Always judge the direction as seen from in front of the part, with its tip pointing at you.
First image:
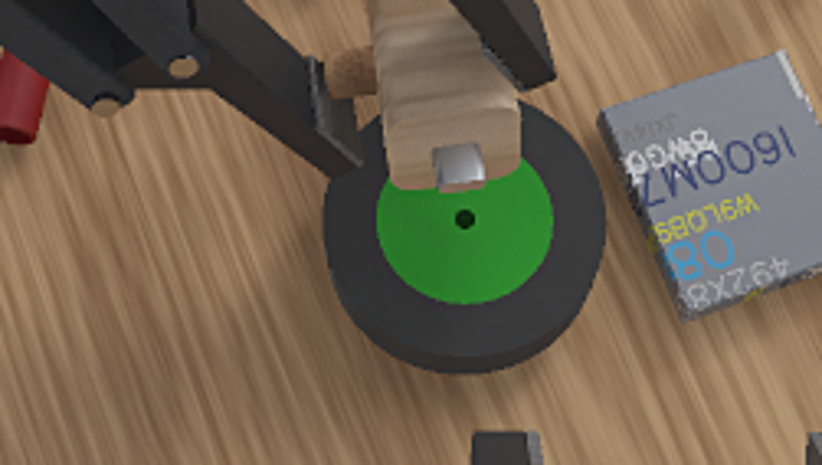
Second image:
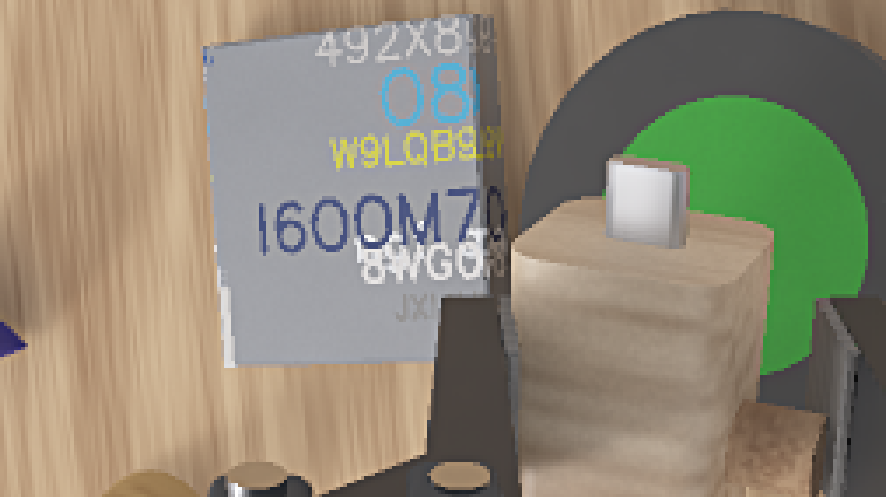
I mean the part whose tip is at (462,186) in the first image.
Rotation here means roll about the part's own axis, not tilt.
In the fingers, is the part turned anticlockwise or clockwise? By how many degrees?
Clockwise, 27°
